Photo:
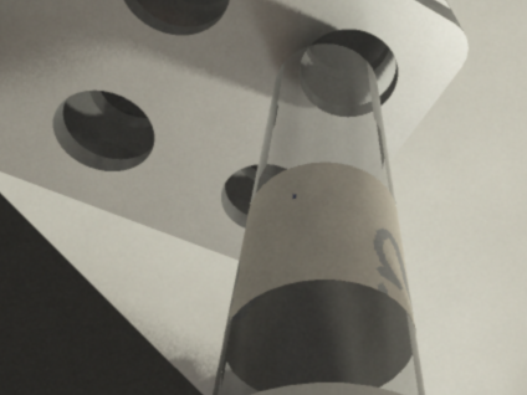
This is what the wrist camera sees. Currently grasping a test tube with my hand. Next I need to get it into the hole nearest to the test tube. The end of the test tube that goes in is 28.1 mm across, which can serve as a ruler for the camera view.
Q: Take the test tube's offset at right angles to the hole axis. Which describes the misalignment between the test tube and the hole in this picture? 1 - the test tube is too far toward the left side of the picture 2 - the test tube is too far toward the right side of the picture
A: 1
